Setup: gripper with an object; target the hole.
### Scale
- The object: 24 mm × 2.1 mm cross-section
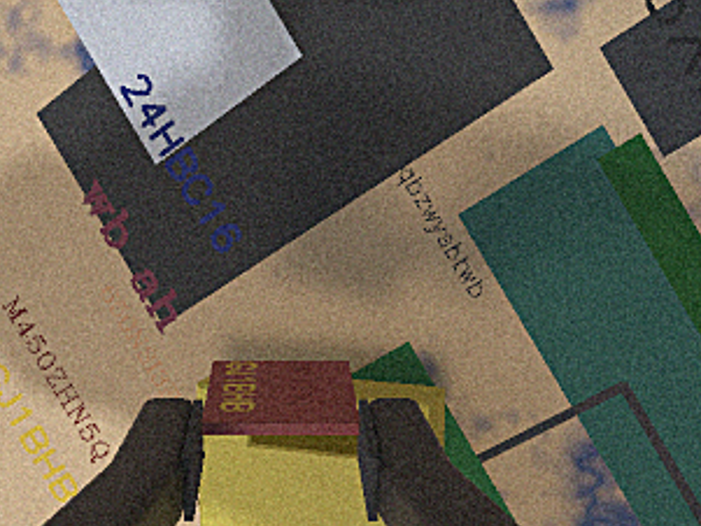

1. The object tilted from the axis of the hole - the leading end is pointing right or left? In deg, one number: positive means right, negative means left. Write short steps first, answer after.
Leading end at (280, 365)
30 mm back along its center line: (280, 424)
If it were straight, that would be at (210, 407)
The difference has a component of 65.6 px right
At about 6.04 px/mm, that's 65.6 / 6.04 = 10.9 mm
Its back end leans asin(10.9 / 30) = 21° that way, so its leading end points left
Answer: -21
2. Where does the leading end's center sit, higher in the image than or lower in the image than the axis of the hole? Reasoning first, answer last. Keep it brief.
Leading end at (280, 365), hole at (313, 441)
Gap along the axis ≈ 8.0 mm
Pushed straight in, it lands at (296, 356)
Its miss has a component of 83.0 px toward the top of the picture
Scale that way ≈ 5.23 px/mm
Offset = 83.0 / 5.23 = 15.9 mm
Answer: higher
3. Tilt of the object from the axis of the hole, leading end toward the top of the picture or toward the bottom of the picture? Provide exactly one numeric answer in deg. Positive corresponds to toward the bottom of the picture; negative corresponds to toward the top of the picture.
-4
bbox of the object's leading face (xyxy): [213, 360, 348, 371]
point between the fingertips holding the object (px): (280, 428)
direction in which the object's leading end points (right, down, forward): [0.00, -0.33, 0.95]
